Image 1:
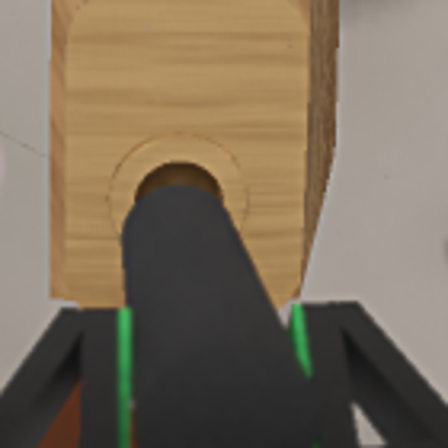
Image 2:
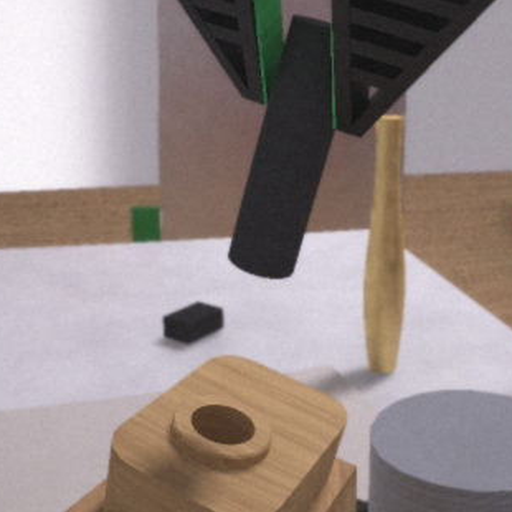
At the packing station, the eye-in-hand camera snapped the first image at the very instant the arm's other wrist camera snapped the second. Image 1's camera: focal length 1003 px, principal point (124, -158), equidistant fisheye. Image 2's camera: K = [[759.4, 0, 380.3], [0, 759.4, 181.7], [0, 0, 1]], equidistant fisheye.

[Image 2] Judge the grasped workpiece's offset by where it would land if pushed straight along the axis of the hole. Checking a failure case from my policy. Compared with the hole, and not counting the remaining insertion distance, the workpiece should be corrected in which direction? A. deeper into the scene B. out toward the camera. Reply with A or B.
B
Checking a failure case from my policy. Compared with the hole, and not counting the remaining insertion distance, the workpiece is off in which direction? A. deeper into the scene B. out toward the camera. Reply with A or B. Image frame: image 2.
A
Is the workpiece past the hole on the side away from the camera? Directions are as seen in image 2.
Yes
